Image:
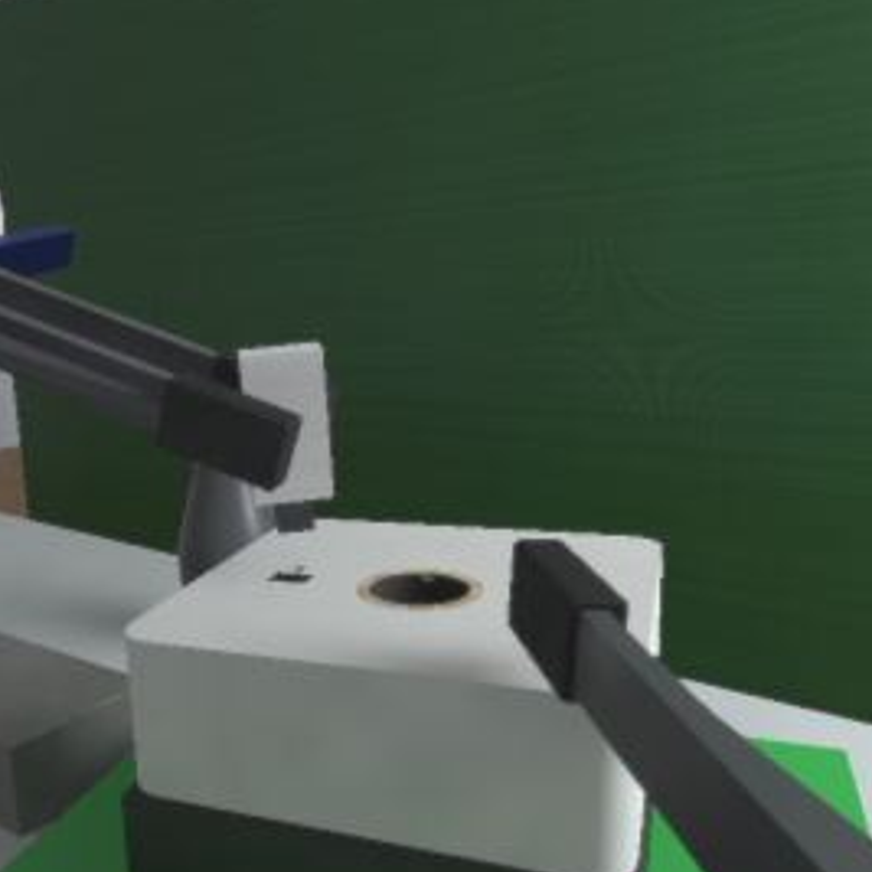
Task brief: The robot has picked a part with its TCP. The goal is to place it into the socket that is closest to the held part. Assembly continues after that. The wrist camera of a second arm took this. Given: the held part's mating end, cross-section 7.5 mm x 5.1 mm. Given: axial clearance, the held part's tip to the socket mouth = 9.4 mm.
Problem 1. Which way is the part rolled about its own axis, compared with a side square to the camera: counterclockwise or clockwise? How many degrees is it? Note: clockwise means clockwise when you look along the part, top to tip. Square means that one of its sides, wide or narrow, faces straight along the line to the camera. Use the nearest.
Can't tell exactly from this view: somewhere between 1 degree clockwise and 40 degrees counterclockwise. I'd look again from closer, or from another side.

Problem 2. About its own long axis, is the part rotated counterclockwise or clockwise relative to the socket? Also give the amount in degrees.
Can't tell exactly from this view: somewhere between 10 degrees counterclockwise and 52 degrees counterclockwise. A closer look or another angle would help.

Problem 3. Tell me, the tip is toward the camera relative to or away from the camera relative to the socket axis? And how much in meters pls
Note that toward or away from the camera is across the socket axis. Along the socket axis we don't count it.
Away, 0.004 m

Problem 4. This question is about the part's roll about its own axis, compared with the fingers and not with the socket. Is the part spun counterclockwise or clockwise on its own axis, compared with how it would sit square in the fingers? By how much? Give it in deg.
Hard to tell from this view: somewhere between 8 degrees clockwise and 34 degrees counterclockwise. A closer look or another angle would help.

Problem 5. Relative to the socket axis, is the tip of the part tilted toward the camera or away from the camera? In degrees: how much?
Away, 7 degrees

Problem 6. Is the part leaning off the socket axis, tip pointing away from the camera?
Yes
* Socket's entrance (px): (290,577)
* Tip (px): (295,527)
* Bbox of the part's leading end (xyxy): [276, 521, 315, 534]
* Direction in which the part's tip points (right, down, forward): [0.10, 0.94, 0.34]
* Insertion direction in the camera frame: [0.06, 0.97, 0.23]
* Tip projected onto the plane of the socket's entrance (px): (297,572)
